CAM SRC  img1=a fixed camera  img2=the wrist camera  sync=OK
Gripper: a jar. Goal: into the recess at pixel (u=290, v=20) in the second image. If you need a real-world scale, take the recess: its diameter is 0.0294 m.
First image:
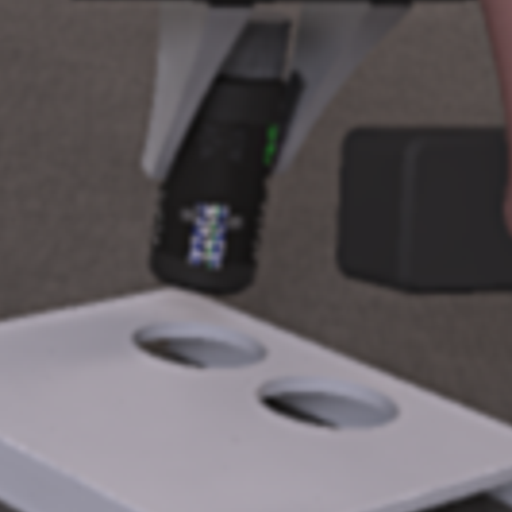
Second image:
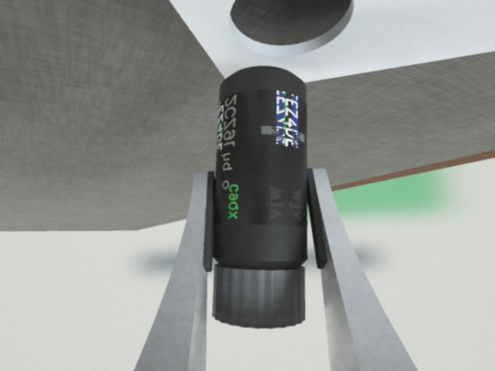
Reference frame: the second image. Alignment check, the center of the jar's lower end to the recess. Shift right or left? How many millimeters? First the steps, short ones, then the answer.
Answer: Leading end at (262, 85), recess at (290, 20)
Gap along the axis ≈ 9.4 mm
Pushed straight in, it lands at (261, 54)
Its miss has a component of 29.9 px left
Scale that way ≈ 3.82 px/mm
Offset = 29.9 / 3.82 = 7.8 mm
Final answer: 7.8 mm right

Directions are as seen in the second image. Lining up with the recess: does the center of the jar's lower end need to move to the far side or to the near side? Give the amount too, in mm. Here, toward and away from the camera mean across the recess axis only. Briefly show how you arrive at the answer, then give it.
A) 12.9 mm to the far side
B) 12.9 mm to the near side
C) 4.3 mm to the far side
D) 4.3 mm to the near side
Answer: The second image: leading end at (262, 85), recess at (290, 20)
The first image: leading end at (199, 282), recess at (199, 344)
Let g be the gap along the axis, d the offset away from the second image's camera, and s the offset to the right in the second image
s ≈ -7.8 mm
In the second image it looks 15.0 mm out along the axis: 0.79 g + 0.61 d + 0.04 s = 15.0
In the first image it looks -1.5 mm across the axis (right is positive): -0.6 d - 0.8 s = -1.5
Solving: g = 9.4 mm, d = 12.9 mm
Final answer: B

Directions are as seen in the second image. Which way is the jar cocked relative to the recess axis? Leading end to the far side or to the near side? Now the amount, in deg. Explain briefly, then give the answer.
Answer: If it were straight, the jar would be seen about 62° from end-on
It's seen about 63° from end-on
Its rear end leans 63 - 62 = 1° to the far side, so its leading end points to the near side
Final answer: 1° to the near side
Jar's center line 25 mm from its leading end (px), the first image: (216, 173)
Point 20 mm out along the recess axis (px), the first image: (209, 256)
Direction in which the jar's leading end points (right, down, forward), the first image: [-0.12, 0.96, 0.23]
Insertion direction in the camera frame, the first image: [-0.08, 0.96, 0.27]
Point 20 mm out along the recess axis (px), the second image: (294, 97)
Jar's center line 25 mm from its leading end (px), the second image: (261, 172)
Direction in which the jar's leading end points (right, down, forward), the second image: [0.03, -0.99, 0.16]
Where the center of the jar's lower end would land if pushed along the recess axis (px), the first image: (195, 322)

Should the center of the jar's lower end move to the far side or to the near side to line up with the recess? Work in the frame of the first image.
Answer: Near side
